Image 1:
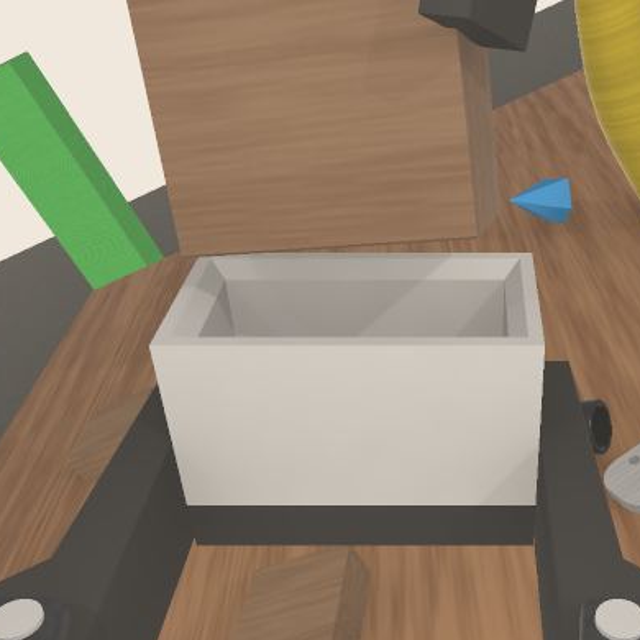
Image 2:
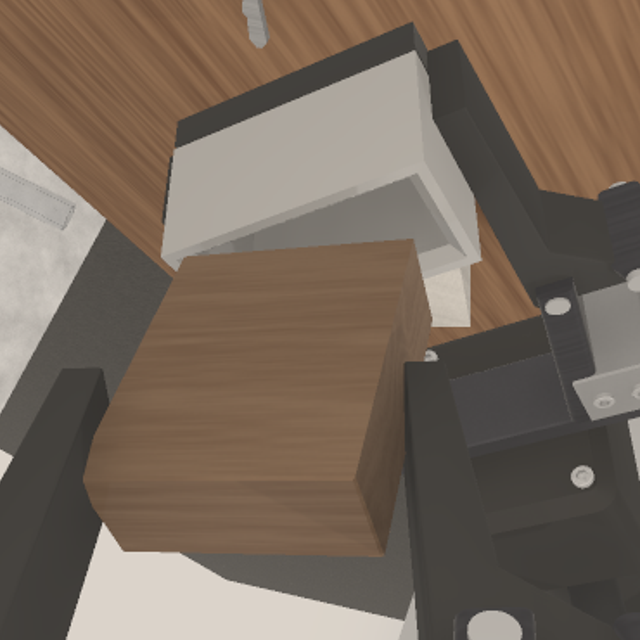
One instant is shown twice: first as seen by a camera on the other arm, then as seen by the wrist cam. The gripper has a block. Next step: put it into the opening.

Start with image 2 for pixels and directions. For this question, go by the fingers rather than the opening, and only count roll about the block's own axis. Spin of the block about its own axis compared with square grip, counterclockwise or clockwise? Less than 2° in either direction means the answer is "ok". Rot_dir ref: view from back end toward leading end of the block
Counterclockwise
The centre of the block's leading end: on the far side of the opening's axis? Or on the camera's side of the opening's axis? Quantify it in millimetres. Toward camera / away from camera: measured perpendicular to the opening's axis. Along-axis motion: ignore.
1.4 mm to the camera's side
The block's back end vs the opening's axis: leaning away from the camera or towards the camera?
Towards
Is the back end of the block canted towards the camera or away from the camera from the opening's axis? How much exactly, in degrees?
10° towards
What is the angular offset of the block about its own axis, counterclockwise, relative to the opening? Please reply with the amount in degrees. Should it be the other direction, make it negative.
-11
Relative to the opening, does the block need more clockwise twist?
No.
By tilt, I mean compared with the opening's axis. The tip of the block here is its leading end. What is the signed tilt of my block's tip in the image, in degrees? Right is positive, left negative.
12°
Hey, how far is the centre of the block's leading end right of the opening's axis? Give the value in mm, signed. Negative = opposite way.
-2.0
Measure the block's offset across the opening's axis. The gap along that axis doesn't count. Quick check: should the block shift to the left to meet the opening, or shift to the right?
It should shift to the right.
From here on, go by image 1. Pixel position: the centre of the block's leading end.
[346, 236]
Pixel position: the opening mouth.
[357, 295]
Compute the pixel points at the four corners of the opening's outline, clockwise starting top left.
[222, 265], [504, 265], [509, 328], [191, 328]
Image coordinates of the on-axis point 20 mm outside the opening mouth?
[344, 128]
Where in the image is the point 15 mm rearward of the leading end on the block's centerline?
[325, 102]
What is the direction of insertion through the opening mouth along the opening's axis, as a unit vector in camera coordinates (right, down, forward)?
[0.00, 0.82, 0.57]
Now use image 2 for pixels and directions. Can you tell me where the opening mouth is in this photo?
[322, 258]
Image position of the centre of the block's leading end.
[309, 286]
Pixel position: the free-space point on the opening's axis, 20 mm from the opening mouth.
[322, 367]
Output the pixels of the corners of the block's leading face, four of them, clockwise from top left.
[185, 255], [413, 237], [432, 317], [218, 329]
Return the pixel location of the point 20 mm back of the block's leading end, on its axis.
[275, 382]
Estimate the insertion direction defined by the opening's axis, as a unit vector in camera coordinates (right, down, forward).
[-0.03, -0.84, 0.54]
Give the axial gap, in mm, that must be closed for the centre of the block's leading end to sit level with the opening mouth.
6.6 mm
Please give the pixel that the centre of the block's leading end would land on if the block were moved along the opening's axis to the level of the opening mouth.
[309, 252]
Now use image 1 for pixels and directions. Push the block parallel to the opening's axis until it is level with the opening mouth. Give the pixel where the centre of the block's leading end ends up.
[350, 286]
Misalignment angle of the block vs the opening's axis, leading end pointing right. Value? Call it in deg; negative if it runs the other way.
4
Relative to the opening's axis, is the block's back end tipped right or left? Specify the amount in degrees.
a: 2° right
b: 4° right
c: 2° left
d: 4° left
d
